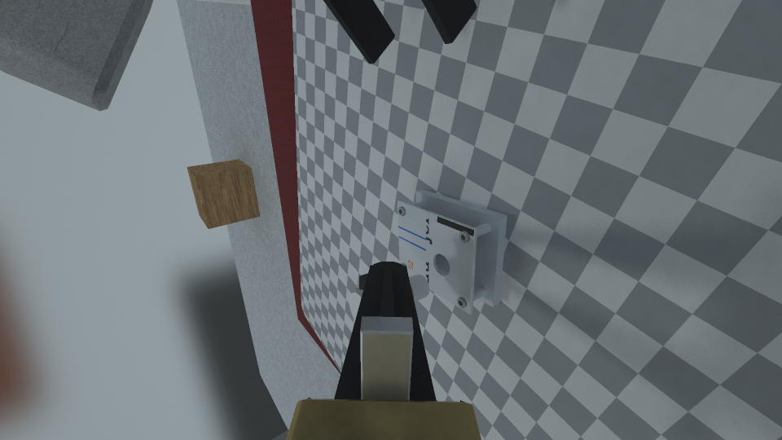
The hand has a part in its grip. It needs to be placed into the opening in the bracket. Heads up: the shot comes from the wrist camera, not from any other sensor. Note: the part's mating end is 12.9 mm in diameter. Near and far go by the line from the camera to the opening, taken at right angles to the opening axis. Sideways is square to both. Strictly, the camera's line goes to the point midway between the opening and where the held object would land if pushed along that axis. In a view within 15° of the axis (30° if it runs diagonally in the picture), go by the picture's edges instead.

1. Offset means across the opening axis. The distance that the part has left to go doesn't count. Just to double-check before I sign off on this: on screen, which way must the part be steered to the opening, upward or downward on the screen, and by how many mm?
Upward, 6 mm
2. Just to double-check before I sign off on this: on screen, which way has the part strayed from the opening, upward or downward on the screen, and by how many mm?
Downward, 6 mm
